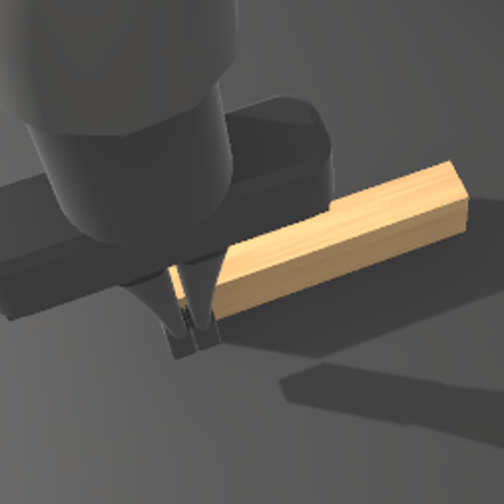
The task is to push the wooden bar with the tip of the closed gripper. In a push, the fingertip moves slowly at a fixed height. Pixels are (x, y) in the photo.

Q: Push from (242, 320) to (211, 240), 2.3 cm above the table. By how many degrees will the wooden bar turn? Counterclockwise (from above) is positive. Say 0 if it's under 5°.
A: -22
